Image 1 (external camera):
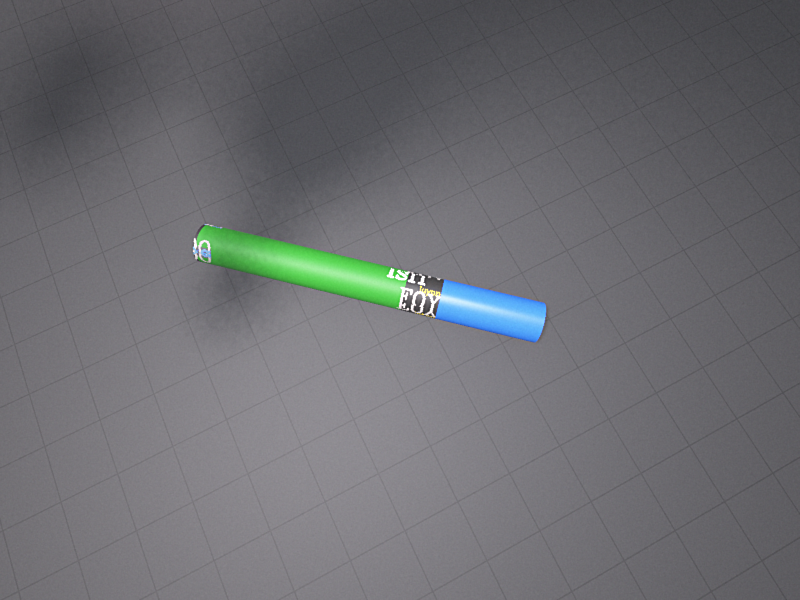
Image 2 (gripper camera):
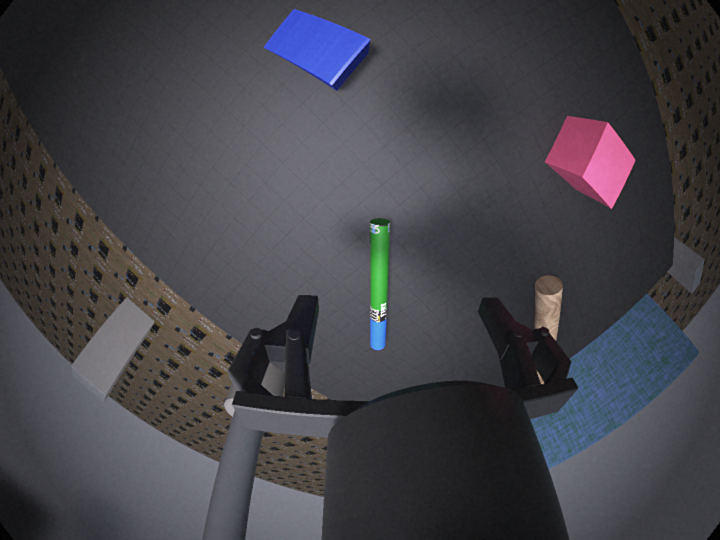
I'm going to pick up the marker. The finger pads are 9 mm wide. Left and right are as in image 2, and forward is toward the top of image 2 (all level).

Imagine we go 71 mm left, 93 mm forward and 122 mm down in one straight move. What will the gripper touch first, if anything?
The table
